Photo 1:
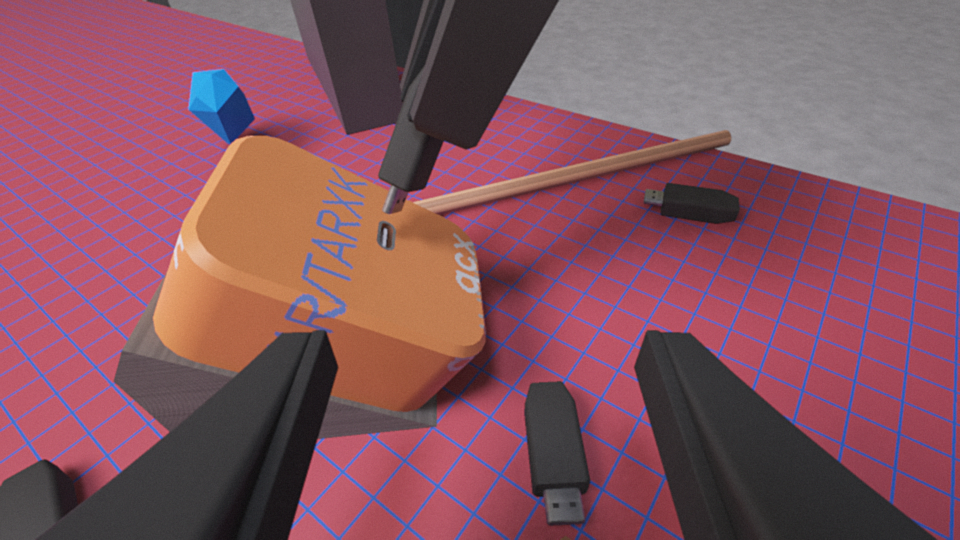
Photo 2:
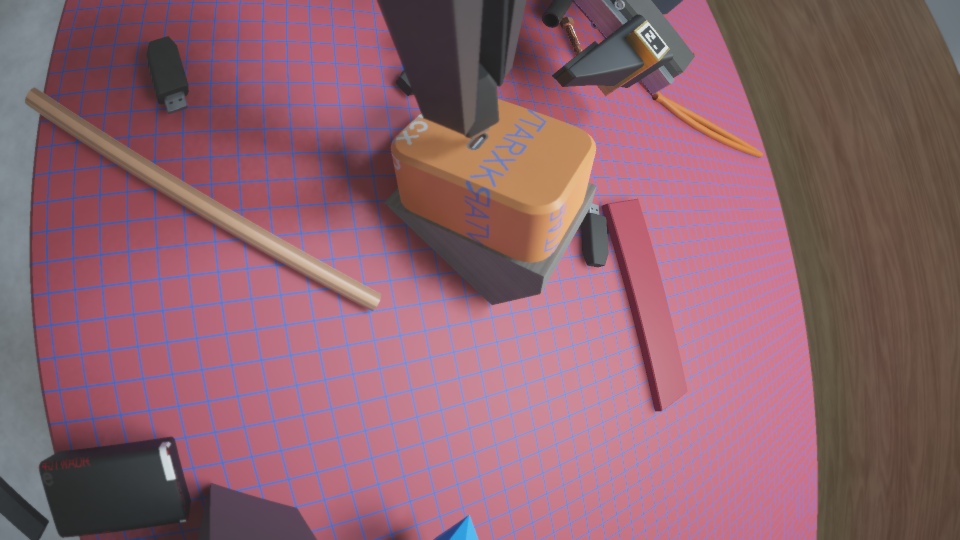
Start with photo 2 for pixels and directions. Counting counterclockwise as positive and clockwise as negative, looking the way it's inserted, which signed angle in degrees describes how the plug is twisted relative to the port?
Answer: -30°
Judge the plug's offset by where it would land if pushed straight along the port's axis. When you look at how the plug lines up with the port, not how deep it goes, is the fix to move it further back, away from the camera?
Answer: Yes
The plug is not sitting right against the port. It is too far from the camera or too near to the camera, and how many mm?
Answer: Too near to the camera, by 2.3 mm.
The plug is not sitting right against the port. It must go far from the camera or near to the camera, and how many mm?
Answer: Far from the camera, by 2.3 mm.
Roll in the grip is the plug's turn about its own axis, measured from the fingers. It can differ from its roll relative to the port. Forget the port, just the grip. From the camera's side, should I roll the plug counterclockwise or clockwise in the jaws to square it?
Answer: counterclockwise
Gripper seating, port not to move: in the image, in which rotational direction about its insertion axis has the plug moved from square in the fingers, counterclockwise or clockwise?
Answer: Clockwise
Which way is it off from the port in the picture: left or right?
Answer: Right
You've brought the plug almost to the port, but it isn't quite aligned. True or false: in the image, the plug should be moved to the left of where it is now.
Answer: True
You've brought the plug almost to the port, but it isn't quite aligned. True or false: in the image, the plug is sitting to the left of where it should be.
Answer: False
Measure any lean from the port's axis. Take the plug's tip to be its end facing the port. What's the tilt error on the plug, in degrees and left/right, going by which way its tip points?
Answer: 4° right
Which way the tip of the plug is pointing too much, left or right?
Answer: It points too much to the right.
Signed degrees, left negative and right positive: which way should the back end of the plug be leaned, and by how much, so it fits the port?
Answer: +4°
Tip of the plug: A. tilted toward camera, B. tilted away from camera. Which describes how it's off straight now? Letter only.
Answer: B
